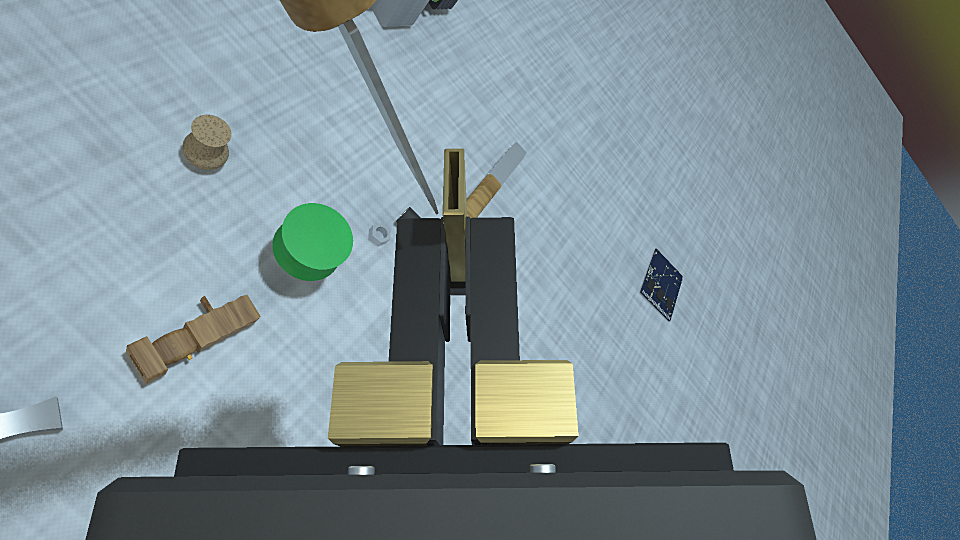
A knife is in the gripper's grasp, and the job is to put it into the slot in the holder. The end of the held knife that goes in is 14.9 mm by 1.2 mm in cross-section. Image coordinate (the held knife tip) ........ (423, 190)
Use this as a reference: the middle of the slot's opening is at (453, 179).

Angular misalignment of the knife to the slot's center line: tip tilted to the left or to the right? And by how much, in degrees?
Right, 7°
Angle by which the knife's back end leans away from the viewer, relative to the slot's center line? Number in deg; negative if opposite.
-9
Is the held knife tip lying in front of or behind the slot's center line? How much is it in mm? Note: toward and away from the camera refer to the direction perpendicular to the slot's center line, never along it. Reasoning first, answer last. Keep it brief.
Tip at (423, 190), slot at (453, 179)
Gap along the axis ≈ 1.4 mm
Pushed straight in, it lands at (424, 194)
Its miss has a component of 11.7 px toward the viewer
Scale that way ≈ 3.66 px/mm
Offset = 11.7 / 3.66 = 3.2 mm
So: In front, 3.2 mm
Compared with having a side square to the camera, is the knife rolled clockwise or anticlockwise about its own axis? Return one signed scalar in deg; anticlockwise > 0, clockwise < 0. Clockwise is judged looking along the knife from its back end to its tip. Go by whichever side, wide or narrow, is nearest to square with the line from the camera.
4
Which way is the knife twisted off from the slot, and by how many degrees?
Counterclockwise, 28°
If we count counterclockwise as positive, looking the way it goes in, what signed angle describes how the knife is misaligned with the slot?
28°
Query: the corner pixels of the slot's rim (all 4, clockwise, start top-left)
(449, 151), (459, 151), (458, 209), (447, 209)
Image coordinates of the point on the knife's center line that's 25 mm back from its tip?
(393, 127)
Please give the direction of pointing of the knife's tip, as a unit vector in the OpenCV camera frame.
[0.11, 0.30, 0.95]
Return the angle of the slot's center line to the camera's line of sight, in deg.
37°
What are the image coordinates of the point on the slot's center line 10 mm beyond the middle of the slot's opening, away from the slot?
(451, 150)
